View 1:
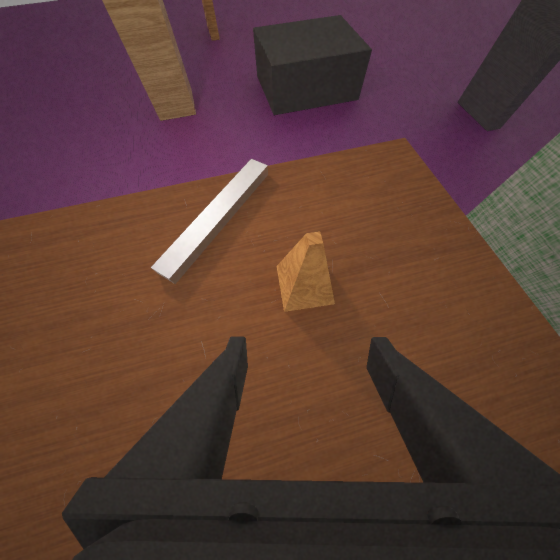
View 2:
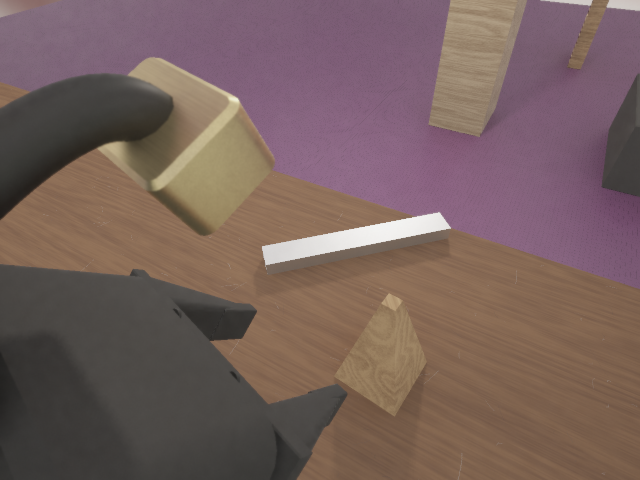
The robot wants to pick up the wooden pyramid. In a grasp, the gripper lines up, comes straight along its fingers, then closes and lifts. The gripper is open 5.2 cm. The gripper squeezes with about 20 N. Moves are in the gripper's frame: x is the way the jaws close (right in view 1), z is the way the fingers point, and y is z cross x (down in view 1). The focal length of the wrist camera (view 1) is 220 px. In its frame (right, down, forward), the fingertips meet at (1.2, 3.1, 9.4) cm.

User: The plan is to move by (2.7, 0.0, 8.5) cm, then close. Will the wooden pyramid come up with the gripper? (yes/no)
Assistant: no
